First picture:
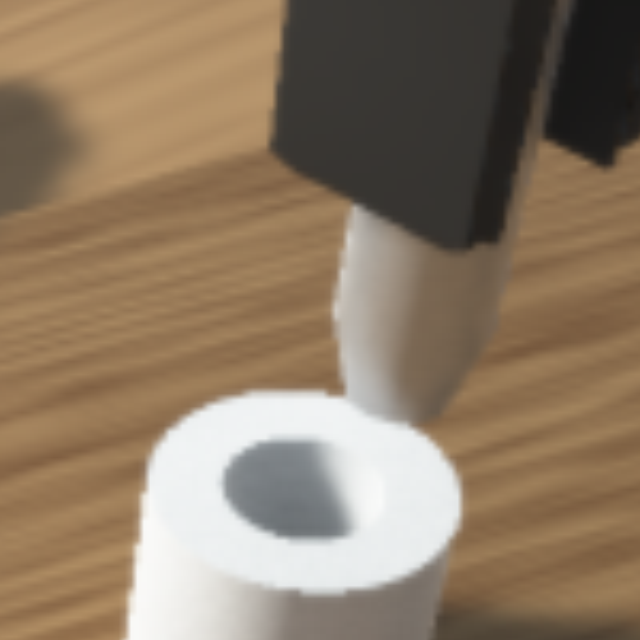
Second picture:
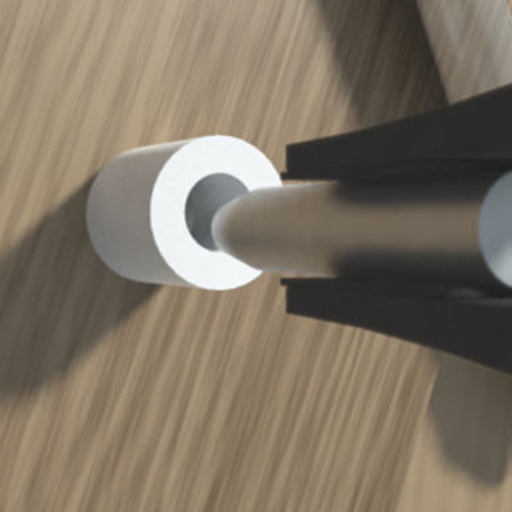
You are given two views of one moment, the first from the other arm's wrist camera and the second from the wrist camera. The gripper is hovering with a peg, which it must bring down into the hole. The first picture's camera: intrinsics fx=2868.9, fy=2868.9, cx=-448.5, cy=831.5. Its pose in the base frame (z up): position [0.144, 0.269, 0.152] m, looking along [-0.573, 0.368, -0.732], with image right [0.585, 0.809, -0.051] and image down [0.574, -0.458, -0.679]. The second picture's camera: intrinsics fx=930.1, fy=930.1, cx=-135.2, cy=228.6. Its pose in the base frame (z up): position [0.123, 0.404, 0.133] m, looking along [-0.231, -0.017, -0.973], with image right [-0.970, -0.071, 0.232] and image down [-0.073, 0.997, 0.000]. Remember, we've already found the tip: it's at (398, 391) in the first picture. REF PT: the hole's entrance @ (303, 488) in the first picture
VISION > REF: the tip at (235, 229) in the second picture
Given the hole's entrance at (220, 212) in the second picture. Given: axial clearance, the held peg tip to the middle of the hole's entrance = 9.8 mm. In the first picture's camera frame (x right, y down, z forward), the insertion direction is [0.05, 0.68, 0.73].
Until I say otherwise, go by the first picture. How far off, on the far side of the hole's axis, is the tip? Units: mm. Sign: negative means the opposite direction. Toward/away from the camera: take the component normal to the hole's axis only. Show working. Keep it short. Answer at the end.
The first picture: tip at (398, 391), hole at (303, 488)
The second picture: tip at (235, 229), hole at (220, 212)
Let g be the gap along the axis, d the offset away from the first picture's camera, and s the offset to the right in the first picture
s ≈ 5.0 mm
In the first picture it looks 7.2 mm out along the axis: 0.77 g + 0.64 d - 0.01 s = 7.2
In the second picture it looks 2.1 mm across the axis (down is positive): 0.86 d + 0.51 s = 2.1
Solving: g = 9.9 mm, d = -0.5 mm
Final answer: -0.5

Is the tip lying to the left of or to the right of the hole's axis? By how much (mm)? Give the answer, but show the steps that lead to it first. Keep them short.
Tip at (398, 391), hole at (303, 488)
Gap along the axis ≈ 9.8 mm
Pushed straight in, it lands at (375, 503)
Its miss has a component of 73.8 px right
Scale that way ≈ 14.84 px/mm
Offset = 73.8 / 14.84 = 5.0 mm
Final answer: Right, 5.0 mm
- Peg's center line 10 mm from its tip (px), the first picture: (424, 268)
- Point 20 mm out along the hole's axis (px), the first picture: (346, 250)
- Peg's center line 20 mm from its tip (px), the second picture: (352, 229)
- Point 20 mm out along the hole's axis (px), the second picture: (322, 209)
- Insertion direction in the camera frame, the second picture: [-0.23, 0.00, 0.97]
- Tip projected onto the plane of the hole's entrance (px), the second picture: (191, 229)
